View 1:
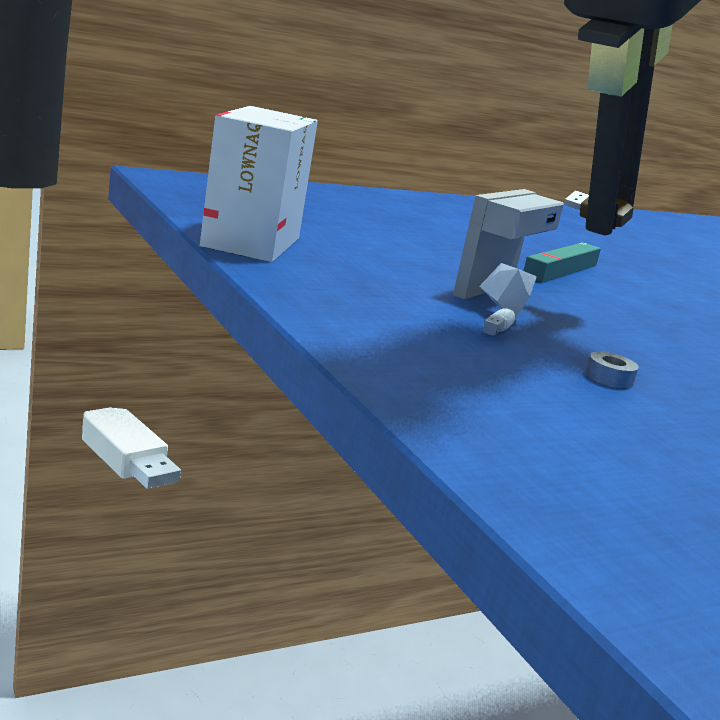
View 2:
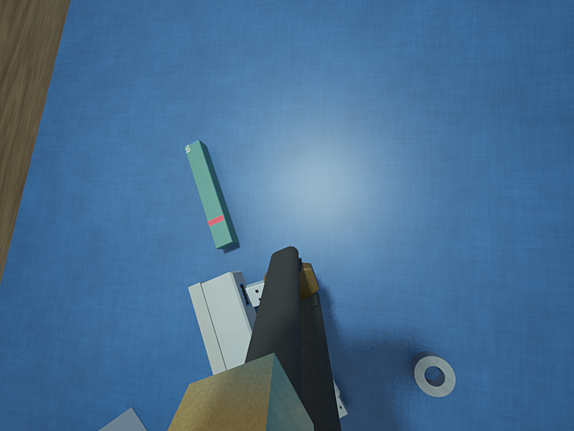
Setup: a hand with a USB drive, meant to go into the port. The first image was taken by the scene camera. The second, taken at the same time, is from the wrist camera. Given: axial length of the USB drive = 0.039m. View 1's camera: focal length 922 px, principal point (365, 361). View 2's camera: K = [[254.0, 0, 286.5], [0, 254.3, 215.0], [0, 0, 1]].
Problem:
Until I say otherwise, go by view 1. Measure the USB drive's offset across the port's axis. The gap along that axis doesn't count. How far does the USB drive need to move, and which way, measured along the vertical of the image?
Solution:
15.0 mm toward the bottom

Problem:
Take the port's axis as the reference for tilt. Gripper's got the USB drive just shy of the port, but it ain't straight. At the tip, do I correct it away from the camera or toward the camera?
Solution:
Toward

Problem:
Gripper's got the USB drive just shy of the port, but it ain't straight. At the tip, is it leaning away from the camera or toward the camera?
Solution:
Away

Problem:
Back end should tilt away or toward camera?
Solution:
away

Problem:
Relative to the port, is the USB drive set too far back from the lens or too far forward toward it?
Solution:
Too far forward toward the lens, 4.7 mm.

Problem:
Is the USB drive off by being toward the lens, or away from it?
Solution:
Toward the lens, 4.7 mm.

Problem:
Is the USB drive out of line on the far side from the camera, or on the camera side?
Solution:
On the camera side, 4.7 mm.

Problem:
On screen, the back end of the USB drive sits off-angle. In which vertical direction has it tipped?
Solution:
Down

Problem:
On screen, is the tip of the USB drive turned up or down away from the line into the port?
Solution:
up

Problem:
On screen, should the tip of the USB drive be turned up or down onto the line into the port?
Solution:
down

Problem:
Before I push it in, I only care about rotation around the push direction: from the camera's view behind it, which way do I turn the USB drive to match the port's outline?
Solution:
Clockwise

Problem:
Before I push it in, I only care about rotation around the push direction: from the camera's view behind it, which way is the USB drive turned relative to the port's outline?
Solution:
Counterclockwise
